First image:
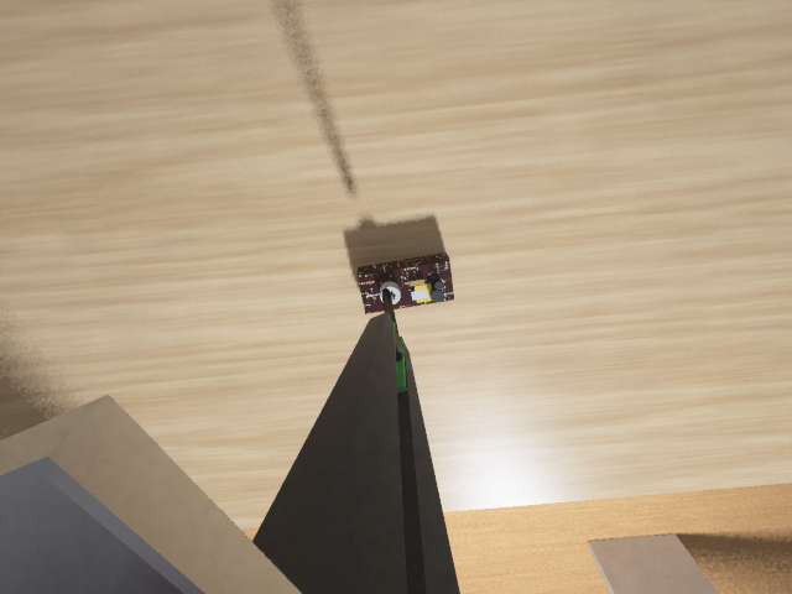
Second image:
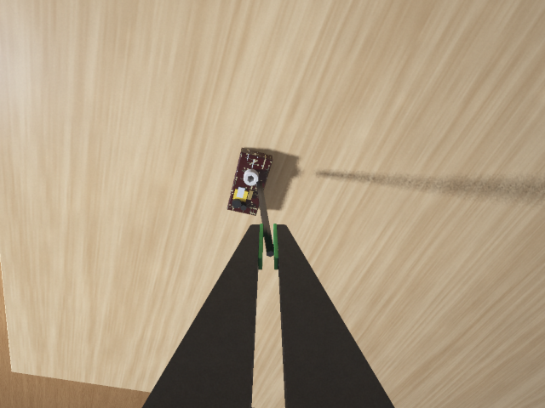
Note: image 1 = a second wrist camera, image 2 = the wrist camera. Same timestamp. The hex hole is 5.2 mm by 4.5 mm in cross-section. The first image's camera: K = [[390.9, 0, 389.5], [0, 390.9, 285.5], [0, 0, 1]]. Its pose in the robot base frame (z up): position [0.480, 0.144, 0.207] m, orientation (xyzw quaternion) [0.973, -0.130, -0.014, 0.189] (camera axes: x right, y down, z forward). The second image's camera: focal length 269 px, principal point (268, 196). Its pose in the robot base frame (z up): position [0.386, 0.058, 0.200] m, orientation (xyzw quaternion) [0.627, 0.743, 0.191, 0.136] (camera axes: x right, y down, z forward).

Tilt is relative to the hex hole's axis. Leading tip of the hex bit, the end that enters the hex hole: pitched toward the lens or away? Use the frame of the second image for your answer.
Toward the lens
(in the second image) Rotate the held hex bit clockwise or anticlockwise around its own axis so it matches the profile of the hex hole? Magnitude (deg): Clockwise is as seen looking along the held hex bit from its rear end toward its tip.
Hard to tell from this view: probably between 37° clockwise and 1° clockwise. A closer look or another angle would help.
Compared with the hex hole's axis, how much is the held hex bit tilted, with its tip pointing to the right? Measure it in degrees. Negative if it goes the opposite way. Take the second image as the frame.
-4
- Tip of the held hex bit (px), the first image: (385, 291)
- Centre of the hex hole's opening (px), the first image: (390, 295)
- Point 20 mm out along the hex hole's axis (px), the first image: (391, 312)
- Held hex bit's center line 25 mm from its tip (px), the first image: (388, 308)
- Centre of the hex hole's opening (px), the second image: (251, 179)
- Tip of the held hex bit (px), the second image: (259, 183)
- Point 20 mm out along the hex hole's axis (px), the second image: (250, 191)
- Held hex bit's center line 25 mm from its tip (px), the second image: (262, 202)
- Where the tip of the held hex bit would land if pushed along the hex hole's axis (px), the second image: (258, 179)
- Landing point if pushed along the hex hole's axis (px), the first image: (385, 286)
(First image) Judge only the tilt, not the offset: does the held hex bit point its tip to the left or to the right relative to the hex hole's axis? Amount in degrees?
2° left
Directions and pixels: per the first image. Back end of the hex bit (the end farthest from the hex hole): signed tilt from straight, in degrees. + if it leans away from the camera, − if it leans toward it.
-5°
